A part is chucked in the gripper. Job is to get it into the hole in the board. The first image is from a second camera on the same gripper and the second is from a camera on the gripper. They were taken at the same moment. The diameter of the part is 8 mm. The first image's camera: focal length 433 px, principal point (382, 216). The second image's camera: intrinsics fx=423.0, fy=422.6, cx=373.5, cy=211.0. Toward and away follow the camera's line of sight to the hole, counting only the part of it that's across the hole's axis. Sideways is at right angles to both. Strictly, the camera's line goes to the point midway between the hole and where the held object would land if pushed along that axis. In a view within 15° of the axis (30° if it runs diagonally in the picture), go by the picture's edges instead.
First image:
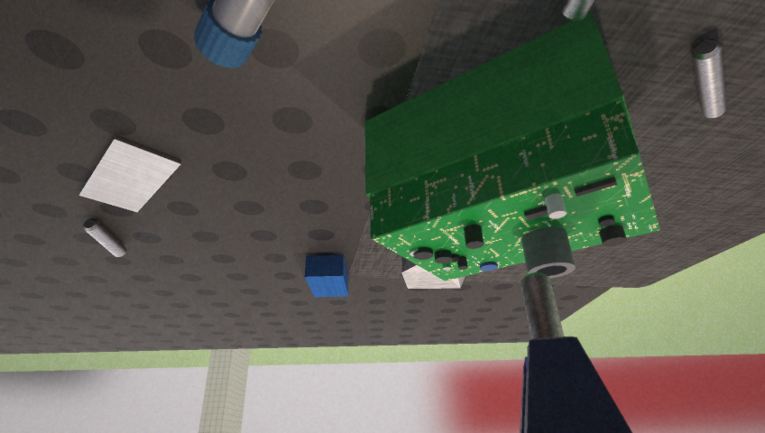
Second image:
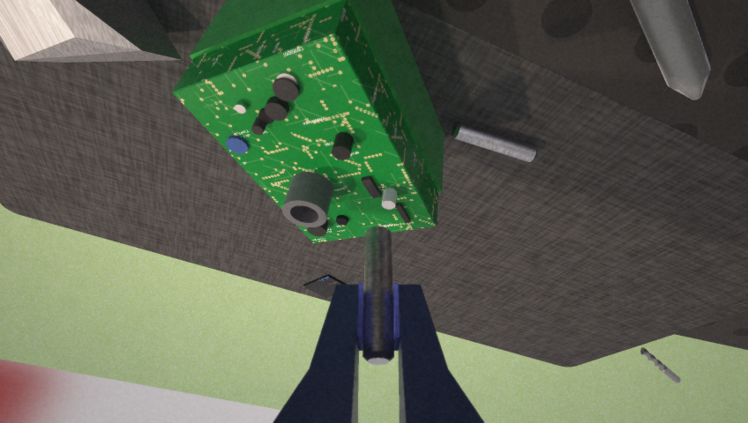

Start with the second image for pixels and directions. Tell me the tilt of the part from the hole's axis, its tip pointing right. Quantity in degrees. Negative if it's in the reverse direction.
-7

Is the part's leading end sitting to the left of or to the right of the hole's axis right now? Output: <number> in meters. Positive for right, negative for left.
0.025

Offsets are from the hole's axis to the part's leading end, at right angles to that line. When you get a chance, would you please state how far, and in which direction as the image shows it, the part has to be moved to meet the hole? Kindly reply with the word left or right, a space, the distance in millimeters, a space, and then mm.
left 25 mm

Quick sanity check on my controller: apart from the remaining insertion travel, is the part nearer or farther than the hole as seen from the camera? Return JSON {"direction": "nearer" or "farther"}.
{"direction": "nearer"}

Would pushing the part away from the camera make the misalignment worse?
No

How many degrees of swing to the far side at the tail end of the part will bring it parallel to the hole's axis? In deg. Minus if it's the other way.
1

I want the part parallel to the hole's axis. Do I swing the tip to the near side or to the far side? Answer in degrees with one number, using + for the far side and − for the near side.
-1
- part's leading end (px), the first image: (534, 277)
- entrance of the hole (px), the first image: (551, 271)
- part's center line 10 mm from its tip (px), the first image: (541, 310)
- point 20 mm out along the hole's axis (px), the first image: (564, 329)
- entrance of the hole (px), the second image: (304, 214)
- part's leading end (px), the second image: (378, 230)
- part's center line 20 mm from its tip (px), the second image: (378, 290)
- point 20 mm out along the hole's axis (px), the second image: (290, 264)
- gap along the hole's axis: 0.011 m
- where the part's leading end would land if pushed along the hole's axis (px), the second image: (382, 203)
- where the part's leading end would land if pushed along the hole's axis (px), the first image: (527, 242)
